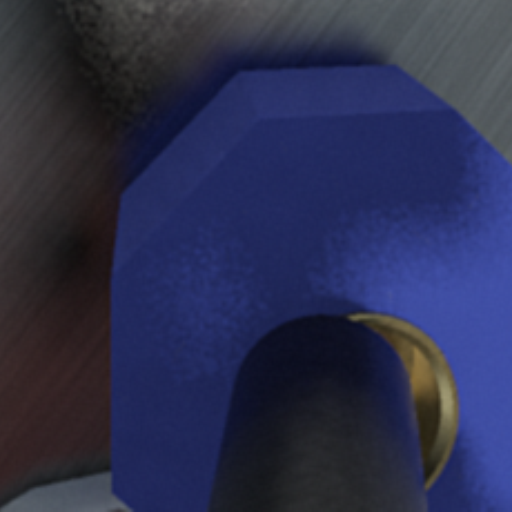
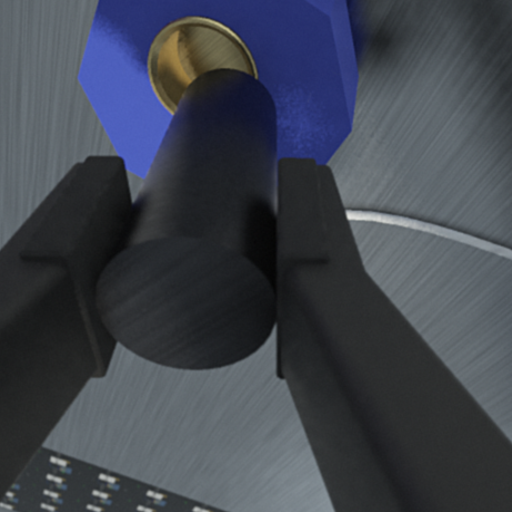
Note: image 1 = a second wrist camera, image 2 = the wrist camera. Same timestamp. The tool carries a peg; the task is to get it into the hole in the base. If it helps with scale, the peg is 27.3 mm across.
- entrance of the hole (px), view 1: x=361, y=420
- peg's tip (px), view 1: x=322, y=406
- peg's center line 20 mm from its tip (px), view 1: x=318, y=495
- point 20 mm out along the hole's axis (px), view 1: x=391, y=497
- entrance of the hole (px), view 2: x=201, y=78
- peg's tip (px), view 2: x=228, y=118
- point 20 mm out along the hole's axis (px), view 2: x=179, y=109
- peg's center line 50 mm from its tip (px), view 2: x=207, y=214
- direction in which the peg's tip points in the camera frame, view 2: [0.00, -0.59, 0.81]
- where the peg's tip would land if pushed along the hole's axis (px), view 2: x=237, y=101
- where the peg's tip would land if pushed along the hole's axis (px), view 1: x=311, y=370

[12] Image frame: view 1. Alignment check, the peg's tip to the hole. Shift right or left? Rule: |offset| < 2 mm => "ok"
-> right

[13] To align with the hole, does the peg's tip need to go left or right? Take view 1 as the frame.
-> right

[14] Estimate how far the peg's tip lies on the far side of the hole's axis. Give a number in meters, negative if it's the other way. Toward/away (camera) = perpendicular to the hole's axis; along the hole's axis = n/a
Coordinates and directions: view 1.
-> -0.0109

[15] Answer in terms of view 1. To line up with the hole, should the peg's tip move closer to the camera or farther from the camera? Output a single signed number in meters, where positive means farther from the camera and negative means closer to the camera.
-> 0.0109

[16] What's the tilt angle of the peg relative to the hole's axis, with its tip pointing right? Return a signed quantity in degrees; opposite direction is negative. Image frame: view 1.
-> 11

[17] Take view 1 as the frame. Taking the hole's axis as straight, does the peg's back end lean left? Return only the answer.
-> yes

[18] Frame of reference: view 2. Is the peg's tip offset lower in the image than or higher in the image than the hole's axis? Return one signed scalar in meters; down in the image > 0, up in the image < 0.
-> 0.0062

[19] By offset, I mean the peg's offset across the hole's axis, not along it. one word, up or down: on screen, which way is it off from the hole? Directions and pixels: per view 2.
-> down
